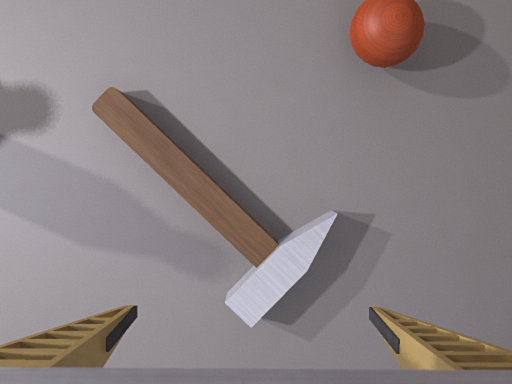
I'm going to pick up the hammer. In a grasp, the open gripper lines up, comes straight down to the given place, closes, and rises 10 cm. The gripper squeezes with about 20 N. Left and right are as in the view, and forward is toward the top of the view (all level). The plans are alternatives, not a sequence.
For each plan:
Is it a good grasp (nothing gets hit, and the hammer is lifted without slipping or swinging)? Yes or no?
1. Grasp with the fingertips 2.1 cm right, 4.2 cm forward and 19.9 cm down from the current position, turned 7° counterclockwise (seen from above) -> No
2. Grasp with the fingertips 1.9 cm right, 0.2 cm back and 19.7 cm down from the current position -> No
